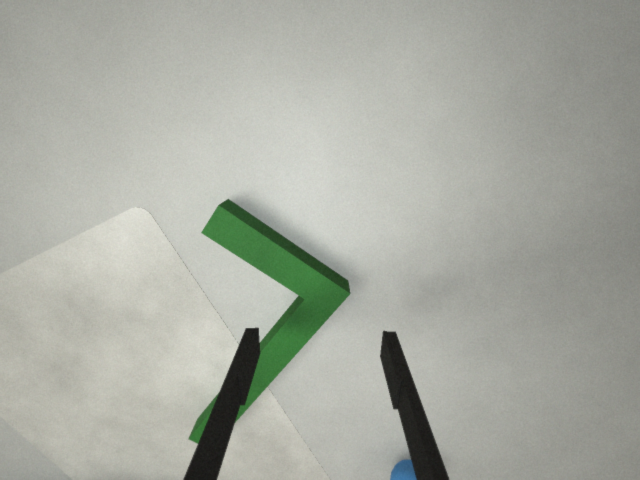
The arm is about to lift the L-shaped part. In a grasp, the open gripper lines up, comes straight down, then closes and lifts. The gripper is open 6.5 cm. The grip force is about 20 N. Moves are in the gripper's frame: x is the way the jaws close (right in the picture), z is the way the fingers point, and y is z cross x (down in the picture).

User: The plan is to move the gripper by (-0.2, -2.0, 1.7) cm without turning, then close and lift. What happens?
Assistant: A finger catches its edge, and pushes it aside.
